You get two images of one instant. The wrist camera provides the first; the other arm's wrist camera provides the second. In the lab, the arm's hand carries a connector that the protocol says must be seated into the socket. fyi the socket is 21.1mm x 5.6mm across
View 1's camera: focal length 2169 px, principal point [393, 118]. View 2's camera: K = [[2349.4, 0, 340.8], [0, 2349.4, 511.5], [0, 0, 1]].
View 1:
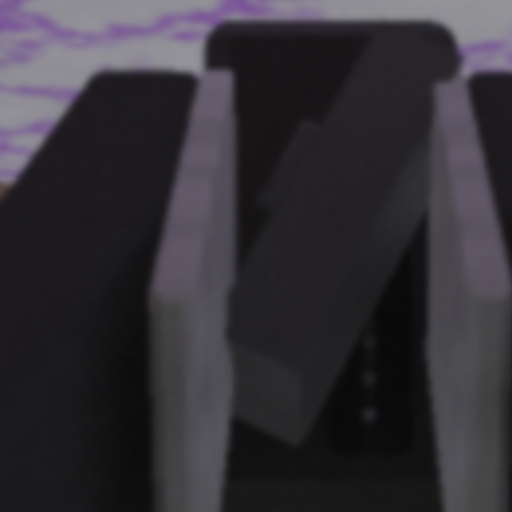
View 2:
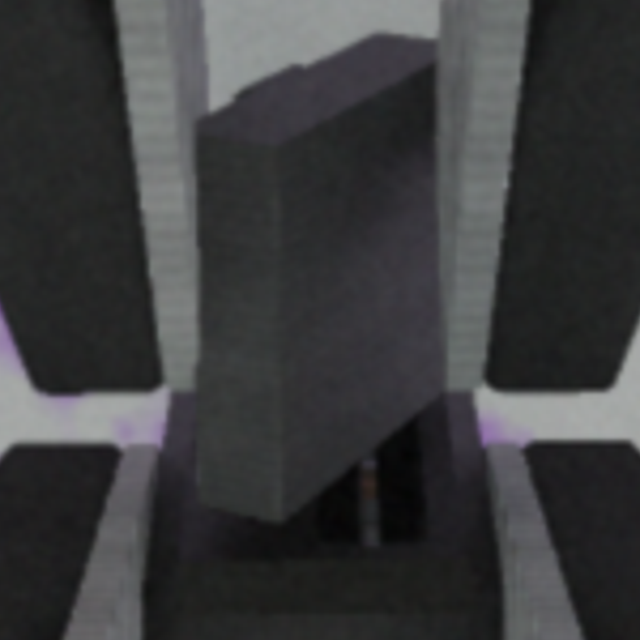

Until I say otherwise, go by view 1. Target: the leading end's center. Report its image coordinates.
[337, 297]

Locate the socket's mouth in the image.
[369, 299]

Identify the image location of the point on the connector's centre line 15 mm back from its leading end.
[339, 217]

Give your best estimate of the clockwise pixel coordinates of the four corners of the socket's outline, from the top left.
[327, 153], [409, 153], [413, 454], [327, 454]

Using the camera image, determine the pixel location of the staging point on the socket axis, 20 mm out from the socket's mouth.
[374, 191]

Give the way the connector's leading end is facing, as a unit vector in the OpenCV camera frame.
[-0.03, 0.40, 0.92]

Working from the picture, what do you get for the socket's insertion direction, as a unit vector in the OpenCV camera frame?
[-0.03, 0.39, 0.92]

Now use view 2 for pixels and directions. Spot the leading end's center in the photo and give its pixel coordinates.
[329, 445]

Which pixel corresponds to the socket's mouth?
[369, 457]

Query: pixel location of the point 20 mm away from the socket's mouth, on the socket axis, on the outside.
[371, 94]

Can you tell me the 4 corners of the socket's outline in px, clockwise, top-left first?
[317, 383], [414, 382], [430, 544], [318, 544]

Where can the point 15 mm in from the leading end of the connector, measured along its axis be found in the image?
[330, 175]

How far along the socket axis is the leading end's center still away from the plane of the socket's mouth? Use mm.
0.8 mm

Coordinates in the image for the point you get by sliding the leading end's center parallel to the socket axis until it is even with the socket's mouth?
[329, 458]

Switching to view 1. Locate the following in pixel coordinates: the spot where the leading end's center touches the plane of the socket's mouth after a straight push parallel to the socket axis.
[337, 301]

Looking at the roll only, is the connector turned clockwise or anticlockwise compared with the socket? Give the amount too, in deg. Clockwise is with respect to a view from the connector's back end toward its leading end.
clockwise, 27°

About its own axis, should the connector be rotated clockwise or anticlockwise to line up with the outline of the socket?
anticlockwise

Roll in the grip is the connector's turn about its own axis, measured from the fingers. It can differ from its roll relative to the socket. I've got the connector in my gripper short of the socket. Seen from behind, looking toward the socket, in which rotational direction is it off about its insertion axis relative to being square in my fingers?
Clockwise

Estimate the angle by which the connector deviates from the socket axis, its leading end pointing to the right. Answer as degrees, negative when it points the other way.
0
